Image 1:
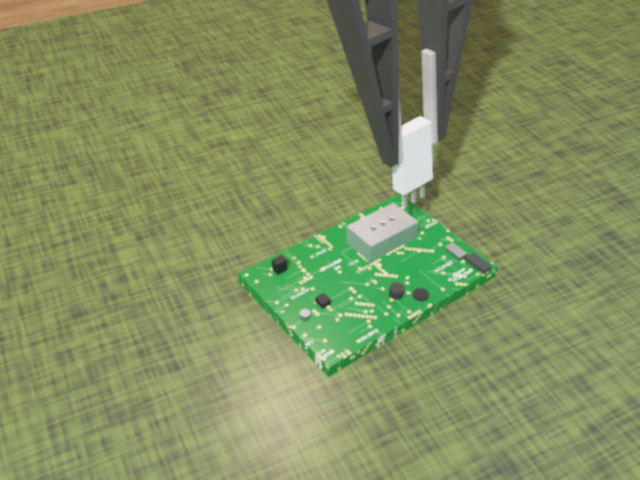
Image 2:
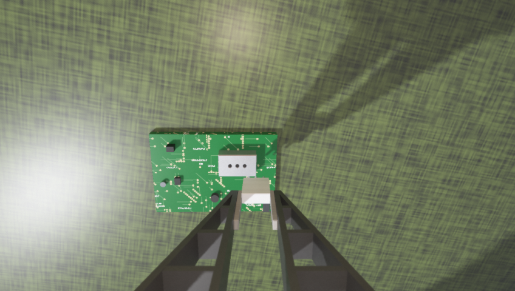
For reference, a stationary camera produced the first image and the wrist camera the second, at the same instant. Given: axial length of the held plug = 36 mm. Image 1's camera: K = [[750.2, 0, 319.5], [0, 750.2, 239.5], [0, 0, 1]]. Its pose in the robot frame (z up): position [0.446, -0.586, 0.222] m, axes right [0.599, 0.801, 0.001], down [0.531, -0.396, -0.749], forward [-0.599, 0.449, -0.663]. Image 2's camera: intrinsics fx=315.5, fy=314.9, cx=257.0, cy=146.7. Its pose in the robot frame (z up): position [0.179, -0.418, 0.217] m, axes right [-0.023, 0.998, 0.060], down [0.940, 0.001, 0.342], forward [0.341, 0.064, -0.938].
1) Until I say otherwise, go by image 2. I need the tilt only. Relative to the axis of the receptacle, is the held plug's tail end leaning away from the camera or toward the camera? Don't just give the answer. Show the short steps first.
If it were straight, the held plug would be seen about 26° from end-on
It's seen about 19° from end-on
Its tail end leans 26 - 19 = 7° toward the camera, so its tip points away from the camera
Final answer: toward
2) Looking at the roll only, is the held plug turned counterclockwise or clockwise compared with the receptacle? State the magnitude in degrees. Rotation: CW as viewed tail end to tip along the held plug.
1° counterclockwise
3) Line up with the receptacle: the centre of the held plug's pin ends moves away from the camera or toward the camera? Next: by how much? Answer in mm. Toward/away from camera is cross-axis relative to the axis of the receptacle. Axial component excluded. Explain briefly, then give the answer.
Image 2: tip at (256, 177), receptacle at (237, 166)
Image 1: tip at (413, 201), receptacle at (382, 223)
Let g be the gap along the axis, d the offset away from image 2's camera, and s the offset to the right in image 2
s ≈ 12.3 mm
In image 2 it looks 7.9 mm out along the axis: 0.4 g + 0.92 d - 0.06 s = 7.9
In image 1 it looks 10.3 mm out along the axis: 0.77 g - 0.44 d + 0.47 s = 10.3
Solving: g = 9.0 mm, d = 5.5 mm
Final answer: 5.5 mm toward
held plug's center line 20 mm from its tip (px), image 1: (412, 161)
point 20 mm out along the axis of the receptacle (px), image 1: (385, 186)
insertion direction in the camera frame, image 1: [0.00, 0.75, 0.66]
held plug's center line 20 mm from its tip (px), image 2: (256, 188)
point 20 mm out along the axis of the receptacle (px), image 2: (237, 178)
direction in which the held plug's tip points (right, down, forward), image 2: [0.00, -0.23, 0.97]
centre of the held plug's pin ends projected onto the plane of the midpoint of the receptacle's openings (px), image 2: (255, 172)
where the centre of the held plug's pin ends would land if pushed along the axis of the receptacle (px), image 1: (412, 217)
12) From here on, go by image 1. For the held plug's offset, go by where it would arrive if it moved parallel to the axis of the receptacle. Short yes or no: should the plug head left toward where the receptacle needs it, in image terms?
Yes
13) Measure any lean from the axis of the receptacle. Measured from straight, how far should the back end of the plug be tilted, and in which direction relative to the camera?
2°, toward the camera
